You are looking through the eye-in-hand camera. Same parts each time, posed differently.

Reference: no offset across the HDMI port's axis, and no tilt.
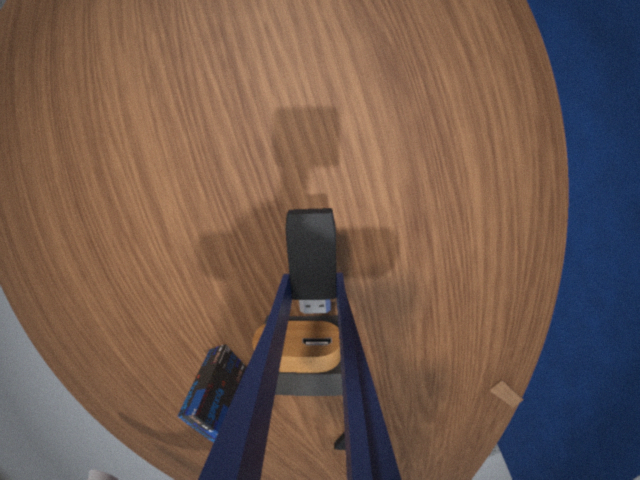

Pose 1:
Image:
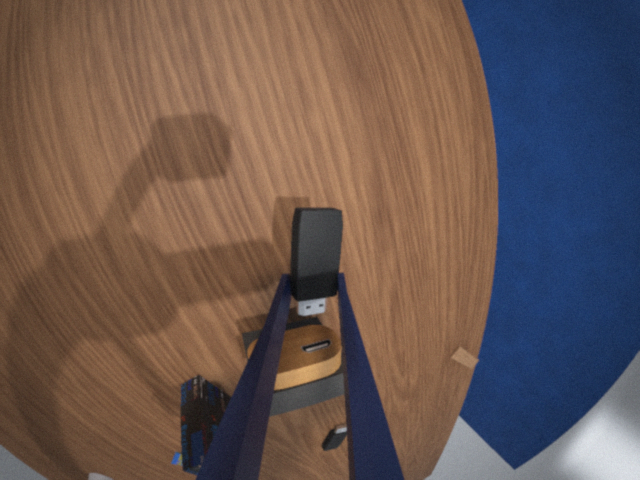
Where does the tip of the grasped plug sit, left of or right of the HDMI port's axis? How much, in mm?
1.2 mm left
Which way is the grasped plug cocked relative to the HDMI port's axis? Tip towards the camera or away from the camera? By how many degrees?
5° towards
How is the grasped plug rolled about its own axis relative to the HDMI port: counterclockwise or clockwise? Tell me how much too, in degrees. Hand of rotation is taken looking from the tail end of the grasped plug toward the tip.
3° counterclockwise
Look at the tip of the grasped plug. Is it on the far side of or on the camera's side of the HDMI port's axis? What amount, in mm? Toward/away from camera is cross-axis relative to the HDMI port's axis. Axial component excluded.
3.3 mm to the far side

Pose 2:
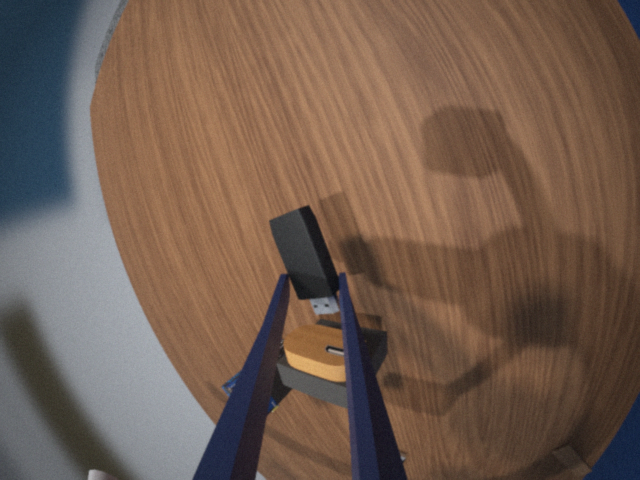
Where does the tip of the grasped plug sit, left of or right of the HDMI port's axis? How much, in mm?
2.3 mm left
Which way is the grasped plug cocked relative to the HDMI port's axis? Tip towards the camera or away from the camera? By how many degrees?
9° towards
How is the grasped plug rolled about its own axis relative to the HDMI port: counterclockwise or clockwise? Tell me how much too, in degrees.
0°
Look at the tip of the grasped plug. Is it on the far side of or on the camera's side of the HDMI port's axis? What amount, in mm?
3.1 mm to the camera's side

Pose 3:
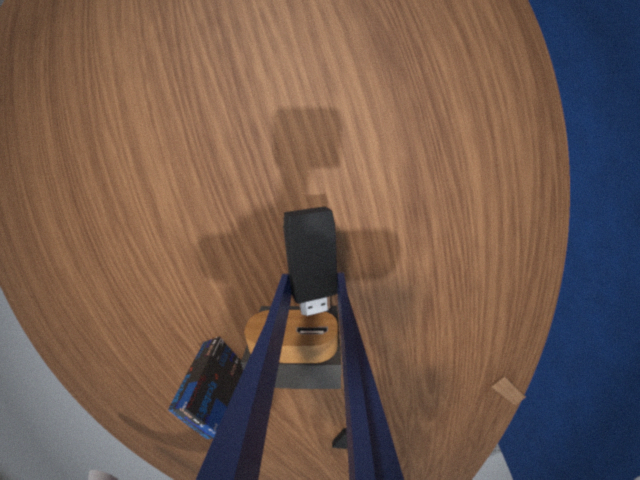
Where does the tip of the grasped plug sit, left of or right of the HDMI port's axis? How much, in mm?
2.4 mm right
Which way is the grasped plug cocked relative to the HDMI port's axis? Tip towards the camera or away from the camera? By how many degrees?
0°
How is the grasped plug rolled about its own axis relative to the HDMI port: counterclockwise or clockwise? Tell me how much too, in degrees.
20° counterclockwise
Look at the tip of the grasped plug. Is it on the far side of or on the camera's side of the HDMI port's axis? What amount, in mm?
1.4 mm to the far side

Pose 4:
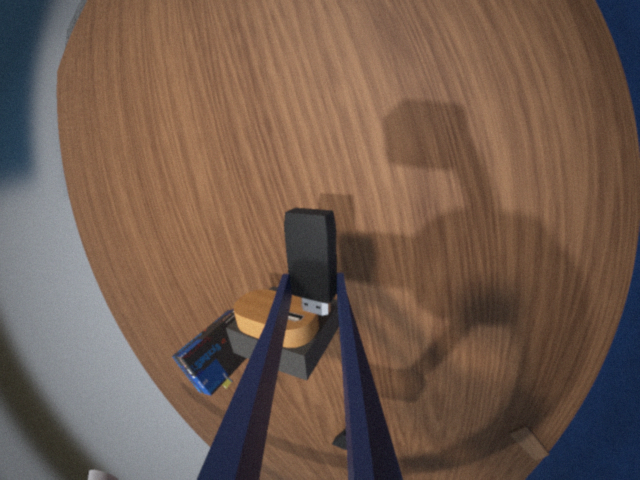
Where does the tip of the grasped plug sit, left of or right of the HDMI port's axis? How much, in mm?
12.7 mm right
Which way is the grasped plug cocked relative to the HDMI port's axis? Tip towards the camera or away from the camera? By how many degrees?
0°
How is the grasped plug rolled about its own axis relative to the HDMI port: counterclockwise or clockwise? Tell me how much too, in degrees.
2° clockwise
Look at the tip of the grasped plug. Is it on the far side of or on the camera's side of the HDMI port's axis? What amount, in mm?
6.6 mm to the camera's side

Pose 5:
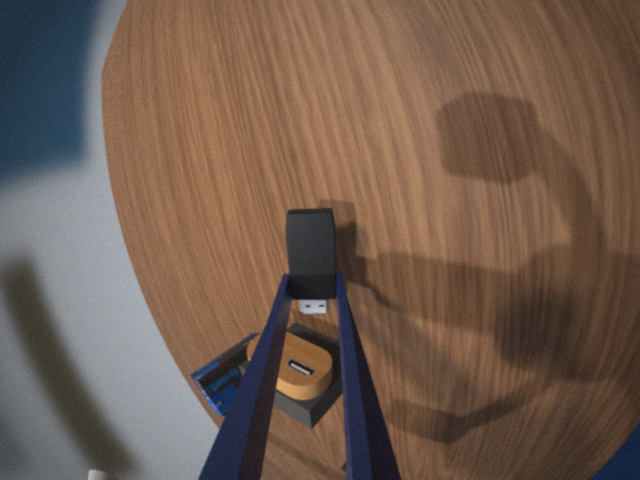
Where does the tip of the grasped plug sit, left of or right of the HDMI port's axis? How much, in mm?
9.4 mm right
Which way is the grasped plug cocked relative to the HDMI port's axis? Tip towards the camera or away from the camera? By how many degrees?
0°
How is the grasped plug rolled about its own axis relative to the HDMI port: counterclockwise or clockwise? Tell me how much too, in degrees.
34° counterclockwise
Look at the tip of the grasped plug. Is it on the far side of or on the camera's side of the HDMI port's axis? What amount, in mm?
12.8 mm to the far side

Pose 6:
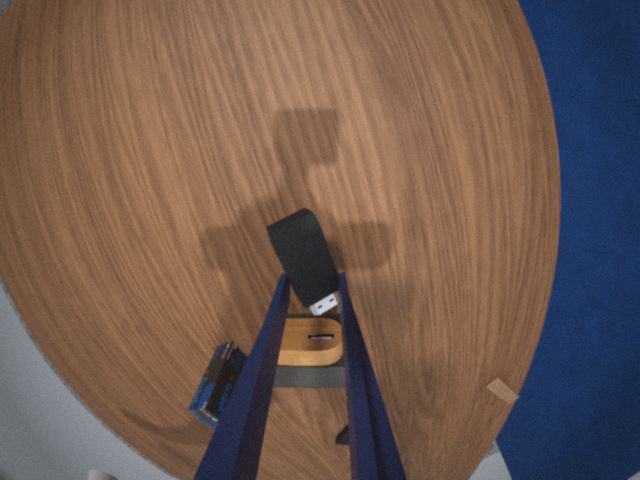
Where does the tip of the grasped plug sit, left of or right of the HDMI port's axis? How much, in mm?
3.2 mm right
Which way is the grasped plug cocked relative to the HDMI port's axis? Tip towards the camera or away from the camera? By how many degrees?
8° away
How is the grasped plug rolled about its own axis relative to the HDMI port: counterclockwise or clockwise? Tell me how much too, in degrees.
25° counterclockwise
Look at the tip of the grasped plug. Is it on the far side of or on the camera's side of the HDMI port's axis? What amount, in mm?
7.8 mm to the camera's side

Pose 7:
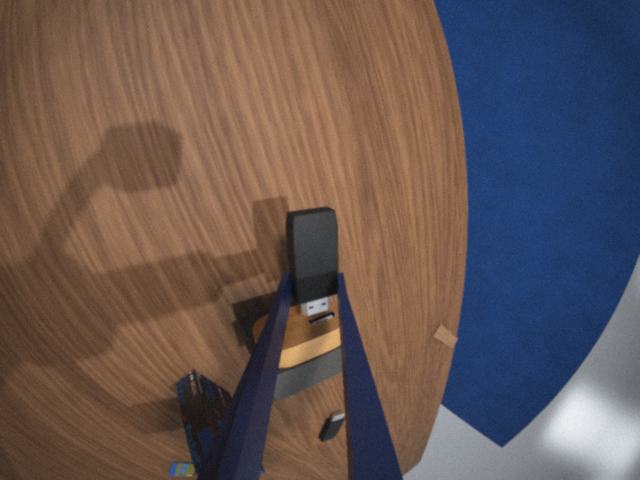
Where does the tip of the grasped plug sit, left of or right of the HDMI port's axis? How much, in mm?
3.0 mm left
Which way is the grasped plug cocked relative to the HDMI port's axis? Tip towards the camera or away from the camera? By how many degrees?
0°
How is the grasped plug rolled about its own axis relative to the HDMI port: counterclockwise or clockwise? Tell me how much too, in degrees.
6° clockwise
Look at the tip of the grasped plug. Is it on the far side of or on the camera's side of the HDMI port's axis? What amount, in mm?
3.2 mm to the camera's side
